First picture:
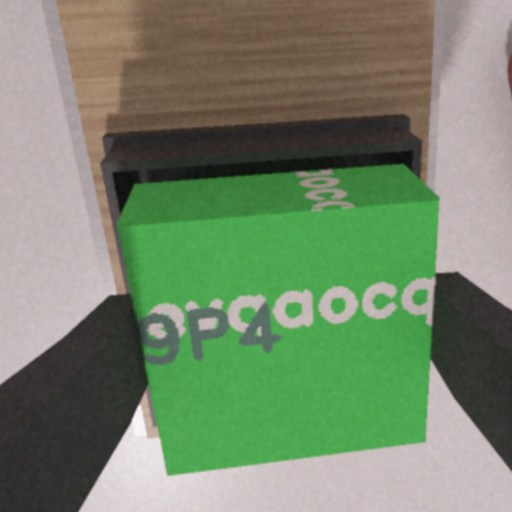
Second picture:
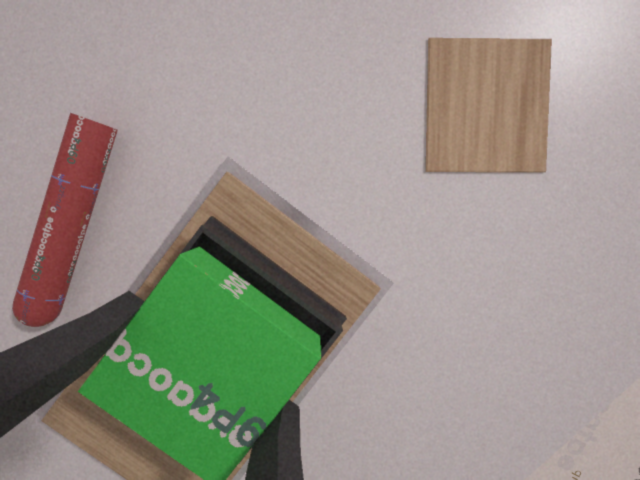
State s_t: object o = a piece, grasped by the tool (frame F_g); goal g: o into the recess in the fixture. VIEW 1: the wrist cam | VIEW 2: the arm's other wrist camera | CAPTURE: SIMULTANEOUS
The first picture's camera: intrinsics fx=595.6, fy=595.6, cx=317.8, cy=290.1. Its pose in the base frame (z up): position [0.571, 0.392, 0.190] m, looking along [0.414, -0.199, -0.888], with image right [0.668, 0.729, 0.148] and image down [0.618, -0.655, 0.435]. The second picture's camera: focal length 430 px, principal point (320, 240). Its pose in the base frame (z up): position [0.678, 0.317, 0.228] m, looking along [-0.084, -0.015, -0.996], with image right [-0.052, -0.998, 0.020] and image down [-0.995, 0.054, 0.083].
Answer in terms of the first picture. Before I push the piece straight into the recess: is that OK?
Yes. It's lined up and straight, so guide it straight in.
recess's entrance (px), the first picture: (276, 295)
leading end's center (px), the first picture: (280, 293)
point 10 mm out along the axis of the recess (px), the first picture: (280, 315)
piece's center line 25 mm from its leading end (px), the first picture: (292, 348)
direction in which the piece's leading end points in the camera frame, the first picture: [-0.15, -0.44, 0.89]
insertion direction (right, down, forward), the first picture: [-0.15, -0.43, 0.89]
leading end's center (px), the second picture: (216, 349)
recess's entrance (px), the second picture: (220, 347)
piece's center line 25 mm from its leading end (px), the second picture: (199, 375)
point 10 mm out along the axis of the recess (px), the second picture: (214, 356)
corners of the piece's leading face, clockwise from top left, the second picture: (199, 246), (319, 335), (231, 448), (112, 364)
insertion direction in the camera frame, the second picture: [-0.02, -0.08, 1.00]
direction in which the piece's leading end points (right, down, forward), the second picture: [-0.02, -0.08, 1.00]
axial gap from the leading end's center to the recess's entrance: 1.5 mm
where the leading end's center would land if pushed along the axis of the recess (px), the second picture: (216, 348)
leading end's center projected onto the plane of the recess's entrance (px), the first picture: (280, 290)
